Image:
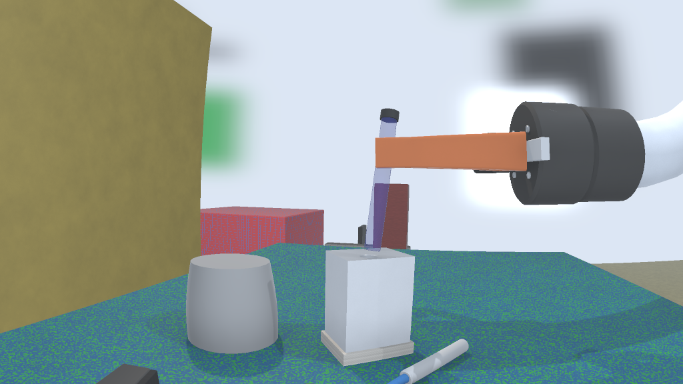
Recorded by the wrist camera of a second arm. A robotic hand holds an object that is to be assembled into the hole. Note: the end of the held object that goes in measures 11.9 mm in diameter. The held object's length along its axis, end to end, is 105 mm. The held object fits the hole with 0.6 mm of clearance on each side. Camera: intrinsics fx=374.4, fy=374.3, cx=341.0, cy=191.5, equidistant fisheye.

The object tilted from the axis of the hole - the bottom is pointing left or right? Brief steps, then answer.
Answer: Bottom at [371, 250]
50 mm back along its center line: [381, 182]
If it were straight, that would be at [373, 180]
The difference has a component of 7.8 px right
At about 1.39 px/mm, that's 7.8 / 1.39 = 5.6 mm
Its tail end leans asin(5.6 / 50) = 6° that way, so its bottom points left
Answer: Left
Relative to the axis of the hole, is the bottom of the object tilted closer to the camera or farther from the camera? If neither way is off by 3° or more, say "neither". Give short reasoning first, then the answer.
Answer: If it were straight, the object would be seen about 81° from end-on
It's seen about 89° from end-on
Its tail end leans 89 - 81 = 8° farther from the camera, so its bottom points closer to the camera
Answer: Closer
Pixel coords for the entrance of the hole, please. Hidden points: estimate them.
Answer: [368, 256]
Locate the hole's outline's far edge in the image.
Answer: [368, 254]
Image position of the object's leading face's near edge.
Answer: [372, 250]
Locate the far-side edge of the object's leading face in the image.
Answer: [371, 250]
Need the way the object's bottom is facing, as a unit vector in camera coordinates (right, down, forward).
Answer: [-0.14, 0.98, -0.12]
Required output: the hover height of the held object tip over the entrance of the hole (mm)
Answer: 5.1 mm
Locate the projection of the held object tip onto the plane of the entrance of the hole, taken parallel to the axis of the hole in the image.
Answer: [371, 257]
